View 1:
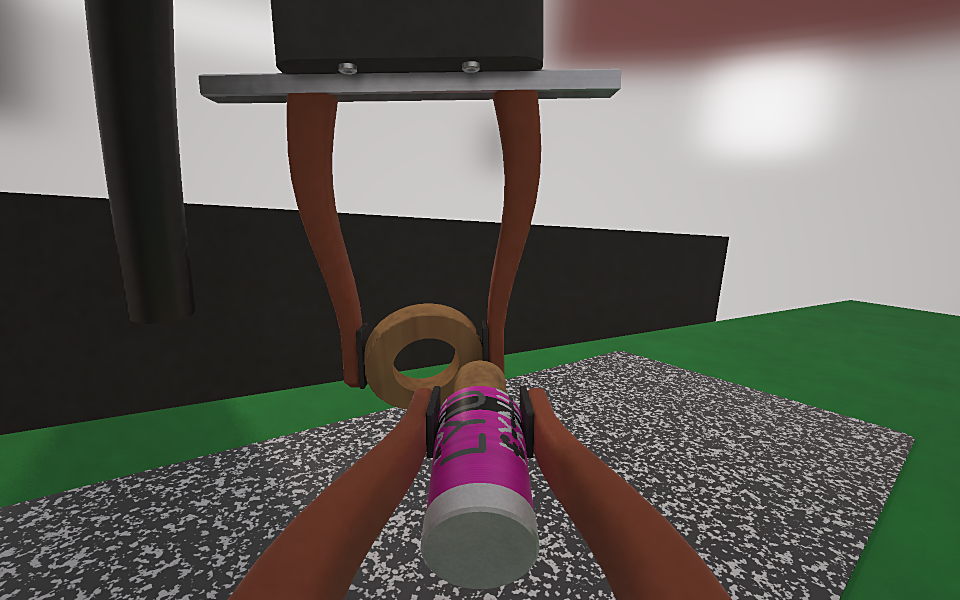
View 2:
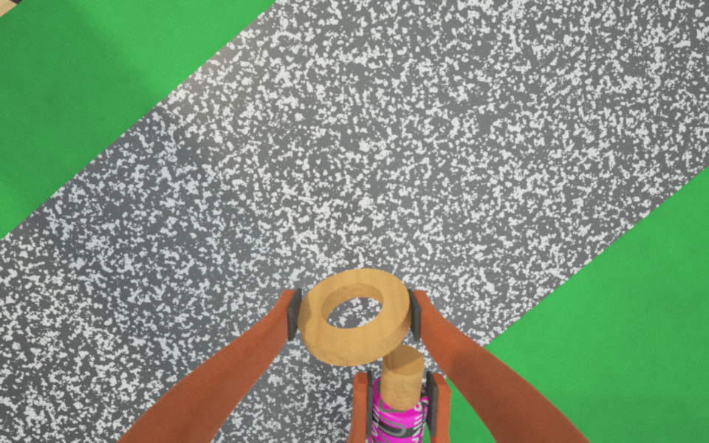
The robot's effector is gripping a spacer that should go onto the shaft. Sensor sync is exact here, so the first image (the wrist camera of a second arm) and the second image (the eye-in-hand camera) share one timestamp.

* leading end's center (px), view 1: (426, 365)
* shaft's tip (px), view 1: (480, 382)
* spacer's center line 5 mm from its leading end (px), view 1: (424, 356)
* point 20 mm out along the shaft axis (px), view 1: (480, 347)
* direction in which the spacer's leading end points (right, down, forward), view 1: [0.23, 0.50, -0.84]
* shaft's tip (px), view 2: (403, 359)
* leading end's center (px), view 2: (356, 318)
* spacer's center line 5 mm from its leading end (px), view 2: (353, 308)
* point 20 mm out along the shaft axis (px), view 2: (408, 312)
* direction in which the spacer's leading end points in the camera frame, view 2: [0.20, 0.86, 0.47]
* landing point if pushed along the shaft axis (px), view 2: (355, 350)
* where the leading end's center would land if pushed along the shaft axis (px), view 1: (421, 392)

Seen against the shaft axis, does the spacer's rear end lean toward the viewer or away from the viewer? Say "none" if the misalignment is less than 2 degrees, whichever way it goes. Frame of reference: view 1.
toward

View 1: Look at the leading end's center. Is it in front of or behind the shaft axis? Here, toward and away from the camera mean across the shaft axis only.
behind

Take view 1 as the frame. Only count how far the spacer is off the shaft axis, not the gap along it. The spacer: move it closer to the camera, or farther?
Closer

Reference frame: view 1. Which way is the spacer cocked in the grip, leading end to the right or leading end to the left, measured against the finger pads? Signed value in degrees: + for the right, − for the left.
12

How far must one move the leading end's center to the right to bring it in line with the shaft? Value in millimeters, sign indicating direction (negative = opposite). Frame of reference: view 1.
16.7

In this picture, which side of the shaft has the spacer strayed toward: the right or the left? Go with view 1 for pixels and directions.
It has strayed toward the left.

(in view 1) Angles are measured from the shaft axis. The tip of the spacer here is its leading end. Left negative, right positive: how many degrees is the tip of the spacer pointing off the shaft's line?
14°

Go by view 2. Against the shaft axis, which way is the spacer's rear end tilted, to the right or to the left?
left

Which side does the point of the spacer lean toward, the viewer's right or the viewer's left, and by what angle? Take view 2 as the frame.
The viewer's right, 13°
